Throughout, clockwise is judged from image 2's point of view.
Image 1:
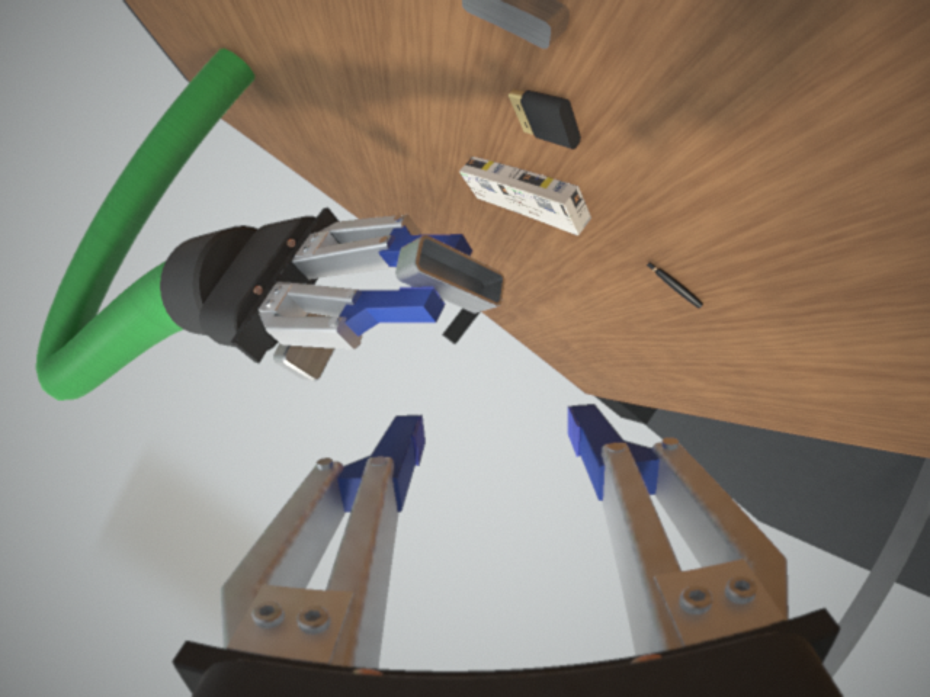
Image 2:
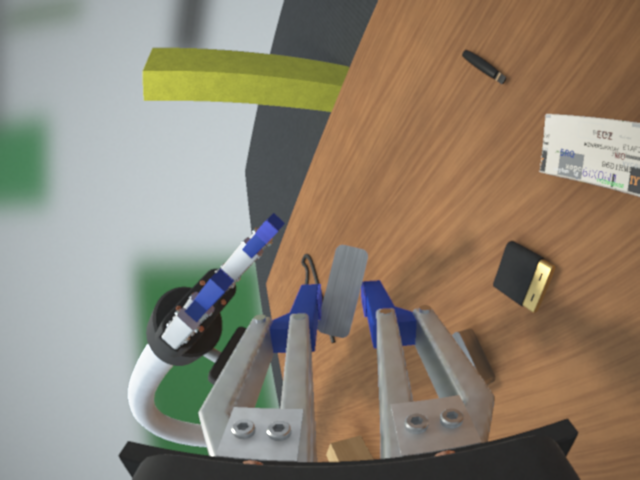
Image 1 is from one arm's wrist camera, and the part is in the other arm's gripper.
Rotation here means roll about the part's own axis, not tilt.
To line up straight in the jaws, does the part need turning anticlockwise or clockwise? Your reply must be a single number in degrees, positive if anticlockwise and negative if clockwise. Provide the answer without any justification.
17
